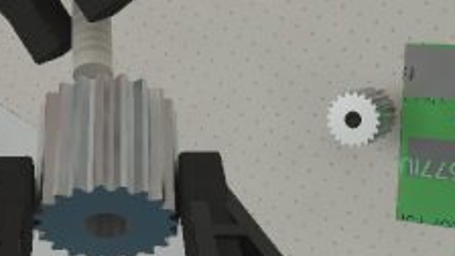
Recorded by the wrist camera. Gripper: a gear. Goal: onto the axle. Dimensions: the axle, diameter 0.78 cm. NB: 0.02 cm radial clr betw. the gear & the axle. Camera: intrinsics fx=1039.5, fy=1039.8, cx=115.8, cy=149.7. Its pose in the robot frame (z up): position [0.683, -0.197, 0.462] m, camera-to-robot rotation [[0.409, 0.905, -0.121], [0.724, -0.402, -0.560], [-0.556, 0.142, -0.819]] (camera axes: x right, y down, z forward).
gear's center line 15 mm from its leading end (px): (106, 183)

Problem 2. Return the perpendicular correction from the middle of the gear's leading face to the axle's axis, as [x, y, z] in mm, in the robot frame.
[-0.8, -2.2, 1.2]
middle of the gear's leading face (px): (107, 116)
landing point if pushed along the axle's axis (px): (106, 73)
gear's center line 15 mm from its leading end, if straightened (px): (109, 184)
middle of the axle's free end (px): (93, 75)

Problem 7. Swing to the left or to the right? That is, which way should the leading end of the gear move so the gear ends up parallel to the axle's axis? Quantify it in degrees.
2° left

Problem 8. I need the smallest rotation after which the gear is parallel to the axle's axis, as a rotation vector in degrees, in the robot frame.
[0, 2, 1]

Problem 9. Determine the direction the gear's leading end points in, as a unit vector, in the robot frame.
[-0.81, 0.01, -0.59]
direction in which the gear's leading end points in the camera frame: [0.01, -0.82, 0.58]
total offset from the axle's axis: 2.6 mm
